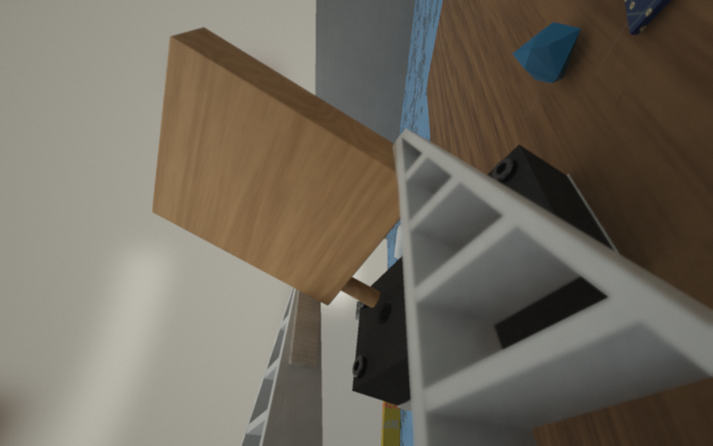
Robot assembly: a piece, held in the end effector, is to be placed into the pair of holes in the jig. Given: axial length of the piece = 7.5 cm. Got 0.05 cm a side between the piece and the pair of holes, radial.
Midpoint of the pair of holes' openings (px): (422, 281)
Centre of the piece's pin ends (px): (410, 266)
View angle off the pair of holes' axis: 60.1°
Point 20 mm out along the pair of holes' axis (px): (362, 254)
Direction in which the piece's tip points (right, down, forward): [0.86, 0.49, 0.12]
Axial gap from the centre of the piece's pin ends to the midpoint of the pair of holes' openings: 4 mm
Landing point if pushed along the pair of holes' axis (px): (422, 272)
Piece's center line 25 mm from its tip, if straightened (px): (334, 231)
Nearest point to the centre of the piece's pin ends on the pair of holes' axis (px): (410, 276)
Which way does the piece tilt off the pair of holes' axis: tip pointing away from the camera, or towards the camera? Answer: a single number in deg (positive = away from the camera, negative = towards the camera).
-9.1
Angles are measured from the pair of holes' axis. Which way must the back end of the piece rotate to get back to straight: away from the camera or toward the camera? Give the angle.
Toward the camera, 9.1°
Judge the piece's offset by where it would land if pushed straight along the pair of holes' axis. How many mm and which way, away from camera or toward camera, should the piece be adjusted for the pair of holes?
2 mm toward the camera.
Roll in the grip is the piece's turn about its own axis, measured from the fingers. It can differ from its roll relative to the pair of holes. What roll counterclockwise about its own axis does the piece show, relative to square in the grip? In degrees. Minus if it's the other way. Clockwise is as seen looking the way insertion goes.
-0.2
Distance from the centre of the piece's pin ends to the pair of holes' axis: 3 mm
